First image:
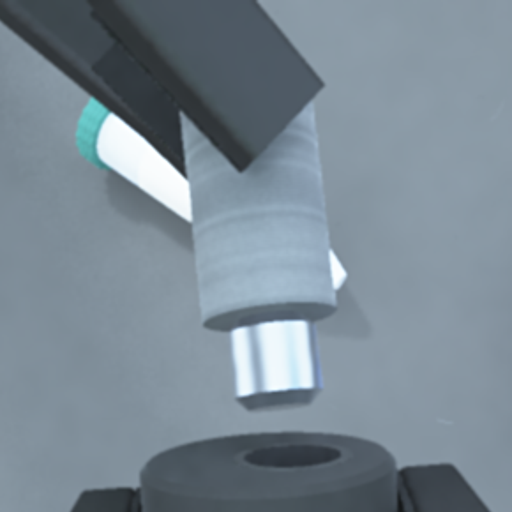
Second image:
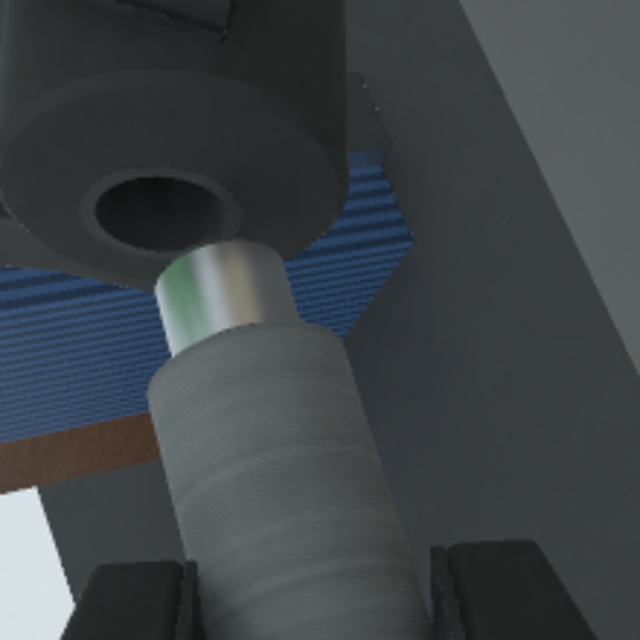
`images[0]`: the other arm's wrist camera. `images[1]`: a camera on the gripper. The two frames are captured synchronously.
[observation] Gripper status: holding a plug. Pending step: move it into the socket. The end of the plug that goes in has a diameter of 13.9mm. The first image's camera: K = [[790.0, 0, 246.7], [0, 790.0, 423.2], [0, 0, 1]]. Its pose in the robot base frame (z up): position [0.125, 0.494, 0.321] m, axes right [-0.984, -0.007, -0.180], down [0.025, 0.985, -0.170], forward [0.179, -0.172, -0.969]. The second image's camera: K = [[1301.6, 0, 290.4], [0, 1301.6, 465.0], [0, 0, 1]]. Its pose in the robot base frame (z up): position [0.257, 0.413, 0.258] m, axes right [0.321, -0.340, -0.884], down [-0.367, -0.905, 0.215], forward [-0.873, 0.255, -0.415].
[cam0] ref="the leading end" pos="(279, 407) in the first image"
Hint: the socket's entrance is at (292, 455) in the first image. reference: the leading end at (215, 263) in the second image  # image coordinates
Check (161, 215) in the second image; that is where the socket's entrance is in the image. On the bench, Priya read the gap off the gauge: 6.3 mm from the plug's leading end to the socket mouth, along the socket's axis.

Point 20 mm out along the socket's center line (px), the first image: (286, 319)
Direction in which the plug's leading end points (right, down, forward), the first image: [0.11, 0.99, -0.06]
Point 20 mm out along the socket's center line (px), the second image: (155, 380)
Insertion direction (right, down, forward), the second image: [0.00, -0.92, 0.39]
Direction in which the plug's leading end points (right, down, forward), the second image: [-0.25, -0.89, 0.39]
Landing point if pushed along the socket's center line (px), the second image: (216, 212)
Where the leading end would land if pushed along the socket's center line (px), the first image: (281, 448)
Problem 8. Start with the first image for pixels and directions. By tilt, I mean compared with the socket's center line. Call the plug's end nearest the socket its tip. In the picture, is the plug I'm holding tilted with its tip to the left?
No
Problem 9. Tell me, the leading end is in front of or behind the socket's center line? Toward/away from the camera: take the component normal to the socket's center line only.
Behind
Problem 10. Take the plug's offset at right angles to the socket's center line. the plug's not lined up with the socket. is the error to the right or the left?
to the left
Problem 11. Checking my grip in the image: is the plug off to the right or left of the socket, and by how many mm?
Left, 1.6 mm
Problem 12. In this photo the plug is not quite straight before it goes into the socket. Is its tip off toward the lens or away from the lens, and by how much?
Toward the lens, 14.2°
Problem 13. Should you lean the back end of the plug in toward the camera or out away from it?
toward
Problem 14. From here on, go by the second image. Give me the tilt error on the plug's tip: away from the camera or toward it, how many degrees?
Away from the camera, 2.2°
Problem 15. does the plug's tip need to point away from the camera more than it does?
no
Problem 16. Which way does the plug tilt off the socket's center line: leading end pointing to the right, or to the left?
Left
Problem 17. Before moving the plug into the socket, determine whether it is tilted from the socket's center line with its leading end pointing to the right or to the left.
Left
